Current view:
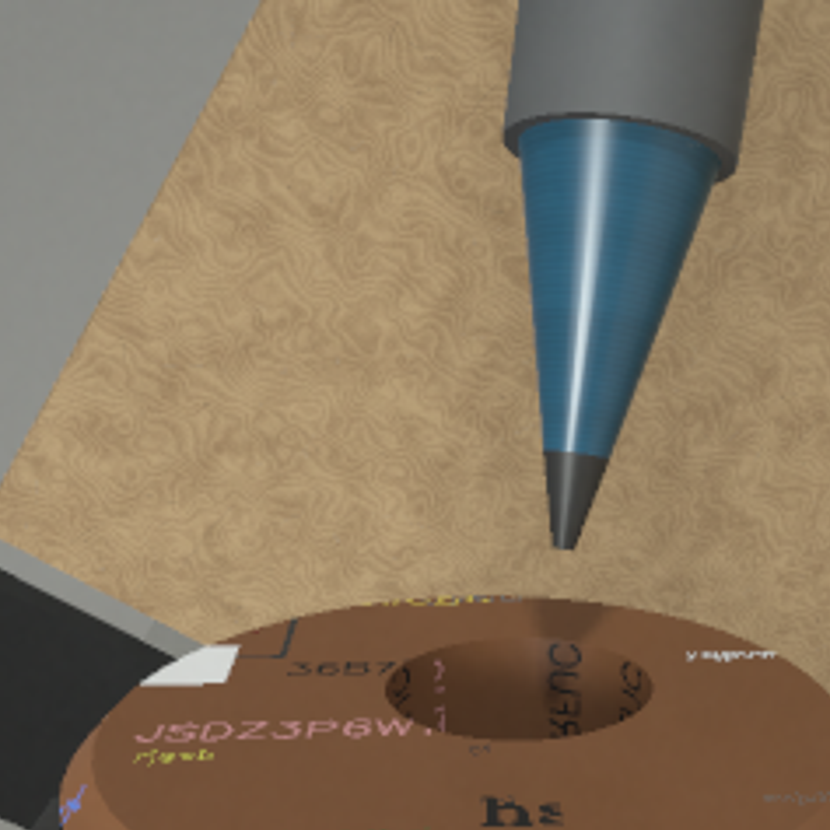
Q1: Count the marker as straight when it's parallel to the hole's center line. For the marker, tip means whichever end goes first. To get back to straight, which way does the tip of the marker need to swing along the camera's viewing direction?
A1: Away from the camera
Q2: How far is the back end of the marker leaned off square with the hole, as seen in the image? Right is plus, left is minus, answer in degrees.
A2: 8°
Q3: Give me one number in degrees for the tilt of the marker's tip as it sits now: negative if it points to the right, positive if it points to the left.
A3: +8°
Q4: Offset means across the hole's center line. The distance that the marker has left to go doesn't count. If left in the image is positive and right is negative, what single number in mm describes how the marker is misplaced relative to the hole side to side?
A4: -3.1 mm
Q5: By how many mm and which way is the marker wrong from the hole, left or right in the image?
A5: 3.1 mm right
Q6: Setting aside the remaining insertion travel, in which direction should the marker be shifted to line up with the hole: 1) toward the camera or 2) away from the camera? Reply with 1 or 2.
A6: 2
